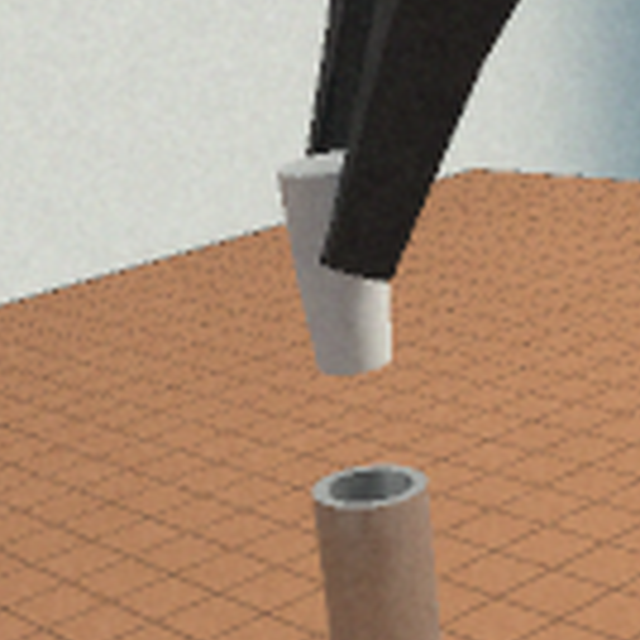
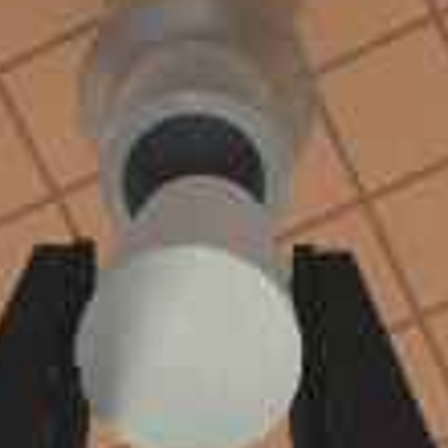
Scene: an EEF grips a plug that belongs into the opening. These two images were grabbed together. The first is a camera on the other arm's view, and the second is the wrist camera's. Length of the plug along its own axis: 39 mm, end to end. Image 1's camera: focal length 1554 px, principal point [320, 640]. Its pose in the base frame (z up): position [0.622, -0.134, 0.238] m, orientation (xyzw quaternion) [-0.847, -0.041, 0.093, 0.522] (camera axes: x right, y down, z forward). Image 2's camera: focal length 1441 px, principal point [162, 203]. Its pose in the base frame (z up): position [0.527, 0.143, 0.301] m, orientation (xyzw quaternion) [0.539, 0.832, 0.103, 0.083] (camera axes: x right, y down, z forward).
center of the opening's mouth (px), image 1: [369, 485]
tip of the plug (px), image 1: [354, 361]
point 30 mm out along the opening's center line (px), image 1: [353, 342]
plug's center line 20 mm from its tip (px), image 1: [340, 261]
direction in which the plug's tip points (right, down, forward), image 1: [0.15, 0.87, 0.47]
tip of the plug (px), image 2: [201, 242]
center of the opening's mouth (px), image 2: [193, 183]
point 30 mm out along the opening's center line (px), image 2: [191, 253]
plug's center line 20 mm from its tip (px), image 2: [195, 293]
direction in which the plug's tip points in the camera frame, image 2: [0.05, -0.22, 0.97]
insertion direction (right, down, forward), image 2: [0.03, -0.26, 0.97]
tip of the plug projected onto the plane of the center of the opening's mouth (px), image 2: [201, 184]
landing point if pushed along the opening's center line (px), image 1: [368, 484]
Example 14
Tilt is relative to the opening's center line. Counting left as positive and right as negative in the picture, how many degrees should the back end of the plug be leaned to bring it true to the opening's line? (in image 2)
-2°
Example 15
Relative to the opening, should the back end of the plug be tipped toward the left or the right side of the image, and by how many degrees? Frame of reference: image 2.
Toward the right side, 2 degrees
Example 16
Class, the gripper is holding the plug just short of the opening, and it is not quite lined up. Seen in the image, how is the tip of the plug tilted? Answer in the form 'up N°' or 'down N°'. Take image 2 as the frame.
down 3°
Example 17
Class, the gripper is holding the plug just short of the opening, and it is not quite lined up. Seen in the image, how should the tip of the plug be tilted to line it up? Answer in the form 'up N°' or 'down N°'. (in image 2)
up 3°
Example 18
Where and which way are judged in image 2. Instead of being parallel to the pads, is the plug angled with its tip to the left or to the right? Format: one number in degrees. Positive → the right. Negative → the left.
2
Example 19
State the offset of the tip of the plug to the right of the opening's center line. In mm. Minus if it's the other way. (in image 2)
1.0
